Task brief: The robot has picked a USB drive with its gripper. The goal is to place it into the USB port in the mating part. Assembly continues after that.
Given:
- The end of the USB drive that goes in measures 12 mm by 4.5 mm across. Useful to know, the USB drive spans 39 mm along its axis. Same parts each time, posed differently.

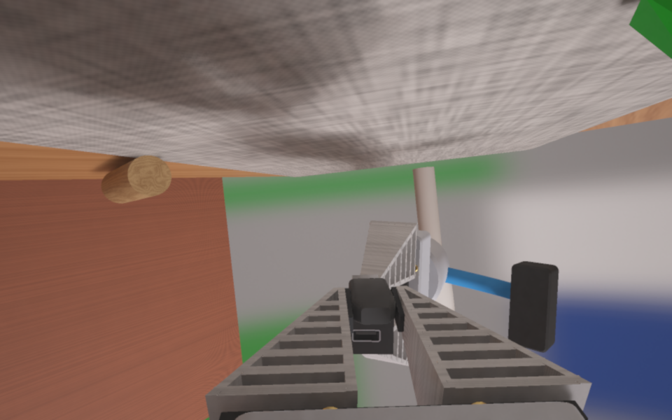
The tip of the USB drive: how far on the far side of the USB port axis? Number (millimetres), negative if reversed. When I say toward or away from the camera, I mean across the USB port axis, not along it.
-27.5

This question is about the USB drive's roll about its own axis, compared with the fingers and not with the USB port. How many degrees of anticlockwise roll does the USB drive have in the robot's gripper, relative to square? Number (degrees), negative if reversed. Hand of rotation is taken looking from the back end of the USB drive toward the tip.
0

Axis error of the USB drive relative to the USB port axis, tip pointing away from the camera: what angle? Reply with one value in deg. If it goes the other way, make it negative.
-3

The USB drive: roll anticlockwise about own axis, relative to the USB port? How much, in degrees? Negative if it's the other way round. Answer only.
1

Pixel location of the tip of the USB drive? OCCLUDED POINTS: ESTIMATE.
(364, 279)

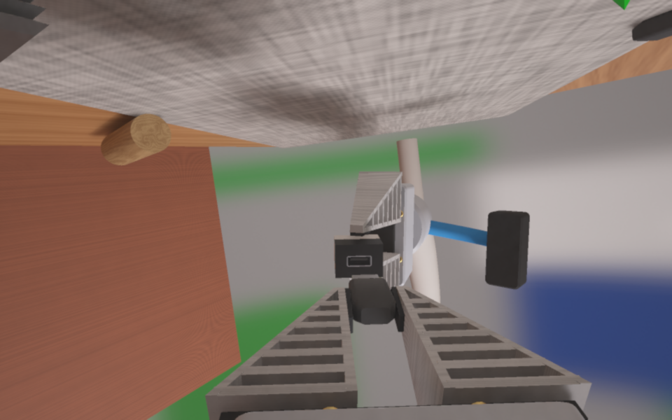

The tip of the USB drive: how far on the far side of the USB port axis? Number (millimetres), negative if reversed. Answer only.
0.0

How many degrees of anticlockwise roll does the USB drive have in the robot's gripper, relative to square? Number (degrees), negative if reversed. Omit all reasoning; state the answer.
0

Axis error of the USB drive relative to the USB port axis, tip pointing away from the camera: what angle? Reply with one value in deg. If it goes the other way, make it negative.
0

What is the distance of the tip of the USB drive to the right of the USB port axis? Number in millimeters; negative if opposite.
0.0

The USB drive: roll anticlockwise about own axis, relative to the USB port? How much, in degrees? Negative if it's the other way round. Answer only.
0

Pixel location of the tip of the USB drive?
(364, 279)

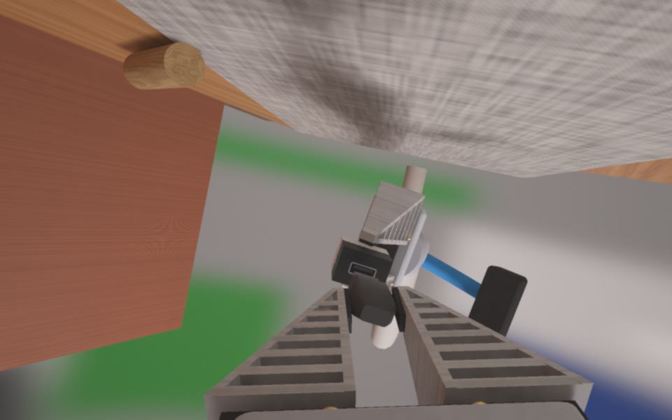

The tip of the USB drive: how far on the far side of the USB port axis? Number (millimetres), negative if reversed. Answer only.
0.0

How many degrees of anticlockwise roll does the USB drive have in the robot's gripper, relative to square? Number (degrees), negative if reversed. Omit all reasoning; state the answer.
-19

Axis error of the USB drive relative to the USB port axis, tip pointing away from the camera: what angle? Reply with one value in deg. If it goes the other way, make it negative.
0

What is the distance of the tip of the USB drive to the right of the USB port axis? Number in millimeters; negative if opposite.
0.0

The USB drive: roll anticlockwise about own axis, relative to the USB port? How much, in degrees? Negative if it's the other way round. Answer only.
0

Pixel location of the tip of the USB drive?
(364, 279)
